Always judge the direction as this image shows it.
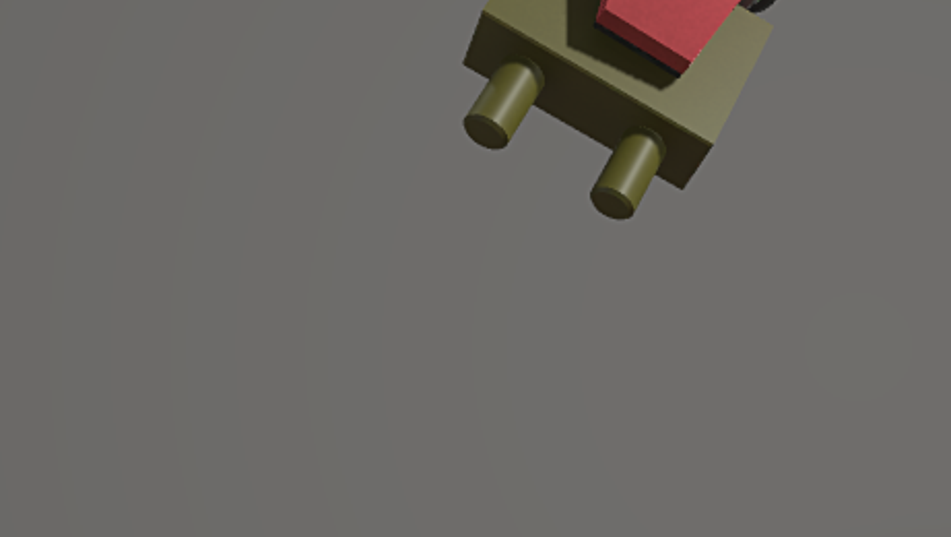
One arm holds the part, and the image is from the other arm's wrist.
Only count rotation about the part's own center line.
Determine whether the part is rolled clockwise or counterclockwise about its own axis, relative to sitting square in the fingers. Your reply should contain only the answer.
counterclockwise
